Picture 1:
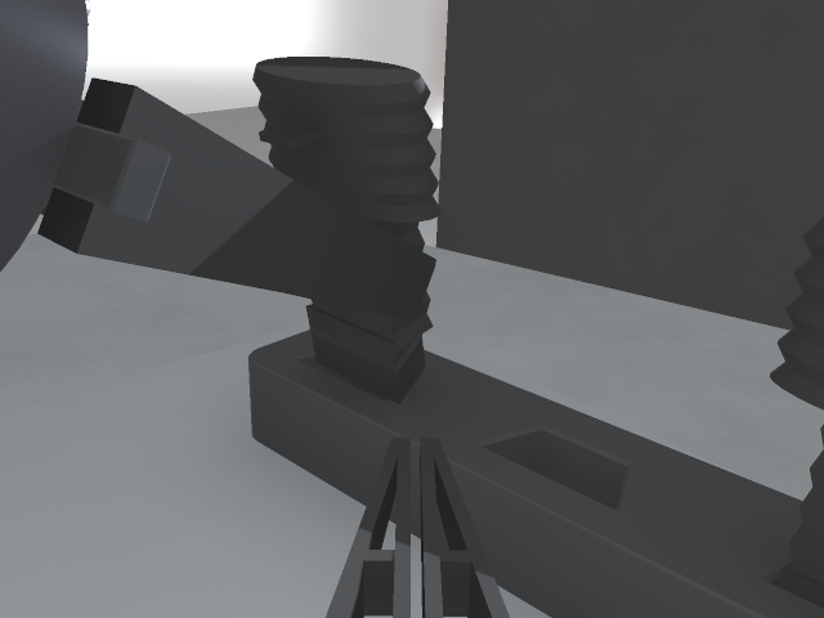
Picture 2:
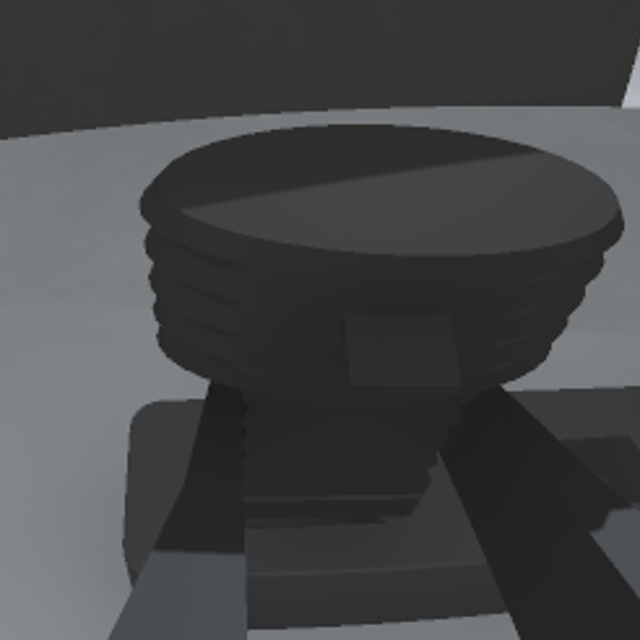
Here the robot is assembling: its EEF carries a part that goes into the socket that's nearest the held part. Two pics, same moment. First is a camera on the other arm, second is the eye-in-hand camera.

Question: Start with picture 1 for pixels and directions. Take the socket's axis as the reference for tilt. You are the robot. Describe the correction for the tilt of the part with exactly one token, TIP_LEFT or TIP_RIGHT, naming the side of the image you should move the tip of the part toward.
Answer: TIP_LEFT
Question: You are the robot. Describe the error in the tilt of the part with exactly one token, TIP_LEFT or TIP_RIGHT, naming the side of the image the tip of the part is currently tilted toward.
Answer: TIP_RIGHT
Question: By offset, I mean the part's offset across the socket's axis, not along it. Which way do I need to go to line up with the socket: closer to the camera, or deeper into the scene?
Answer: Deeper into the scene.
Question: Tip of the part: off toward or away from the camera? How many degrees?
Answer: Away, 8°
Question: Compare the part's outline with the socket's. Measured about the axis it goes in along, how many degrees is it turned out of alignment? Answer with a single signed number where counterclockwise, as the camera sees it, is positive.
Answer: -2 degrees
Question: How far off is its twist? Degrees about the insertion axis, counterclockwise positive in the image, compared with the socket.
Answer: -2
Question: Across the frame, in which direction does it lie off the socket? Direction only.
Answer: right
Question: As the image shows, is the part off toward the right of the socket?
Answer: Yes
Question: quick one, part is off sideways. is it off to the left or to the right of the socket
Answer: to the right
